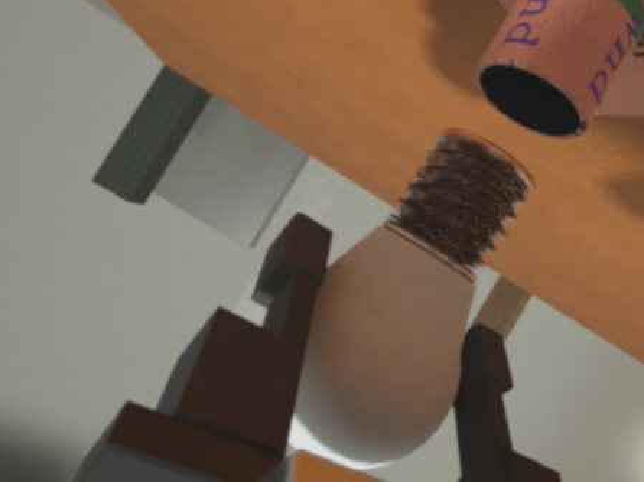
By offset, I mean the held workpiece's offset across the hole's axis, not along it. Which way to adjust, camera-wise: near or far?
Far.

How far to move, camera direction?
6.3 mm away from the camera.

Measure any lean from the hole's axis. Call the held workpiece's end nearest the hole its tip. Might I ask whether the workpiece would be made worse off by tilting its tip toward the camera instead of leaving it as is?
Yes

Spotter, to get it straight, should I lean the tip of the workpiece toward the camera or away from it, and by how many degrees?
Away from the camera, 3°
